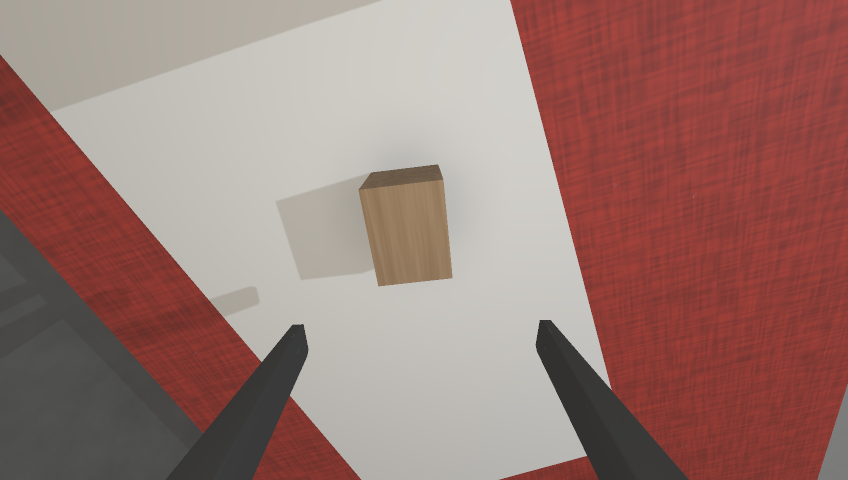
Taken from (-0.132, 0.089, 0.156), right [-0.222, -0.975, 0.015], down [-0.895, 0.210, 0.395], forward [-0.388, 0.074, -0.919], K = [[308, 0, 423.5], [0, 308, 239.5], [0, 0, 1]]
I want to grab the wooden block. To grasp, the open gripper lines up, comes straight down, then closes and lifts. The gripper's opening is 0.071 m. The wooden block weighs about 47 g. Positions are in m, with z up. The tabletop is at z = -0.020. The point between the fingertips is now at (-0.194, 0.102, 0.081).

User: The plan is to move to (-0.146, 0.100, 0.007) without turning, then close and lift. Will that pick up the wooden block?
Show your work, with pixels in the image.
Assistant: Open fingertips: (326, 147) and (478, 145)
Their height above the table: 0.027 m
Way in: clear.
Between the pads: nothing. They close 0.007 m to the side of it.
Answer: No
